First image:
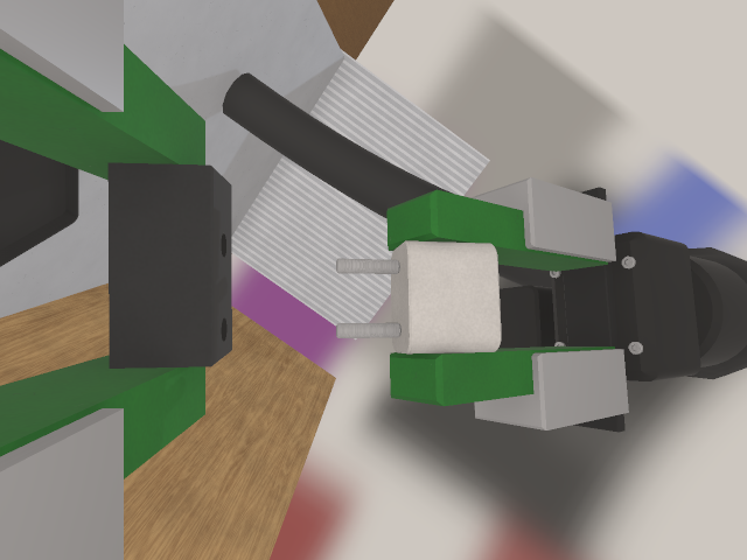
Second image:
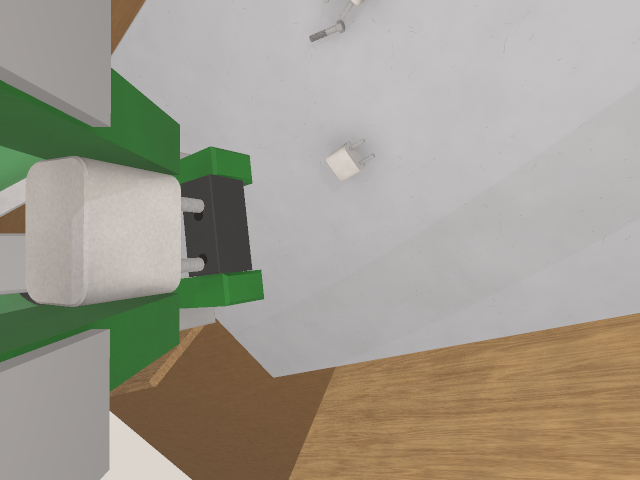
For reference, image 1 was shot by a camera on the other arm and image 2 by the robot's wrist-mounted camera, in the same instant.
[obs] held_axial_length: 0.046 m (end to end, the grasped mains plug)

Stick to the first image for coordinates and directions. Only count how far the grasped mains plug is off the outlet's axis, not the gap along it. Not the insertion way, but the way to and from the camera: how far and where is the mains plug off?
28.0 mm too far from the camera
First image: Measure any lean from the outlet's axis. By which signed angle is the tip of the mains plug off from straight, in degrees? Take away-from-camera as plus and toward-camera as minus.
-5.5°
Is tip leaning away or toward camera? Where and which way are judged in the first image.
toward
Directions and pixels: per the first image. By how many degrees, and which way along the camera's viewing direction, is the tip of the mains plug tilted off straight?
5.5° toward the camera
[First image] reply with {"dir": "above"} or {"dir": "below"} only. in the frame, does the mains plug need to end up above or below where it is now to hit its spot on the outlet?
{"dir": "above"}
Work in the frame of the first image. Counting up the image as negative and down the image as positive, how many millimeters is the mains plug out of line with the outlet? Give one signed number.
+2.8 mm
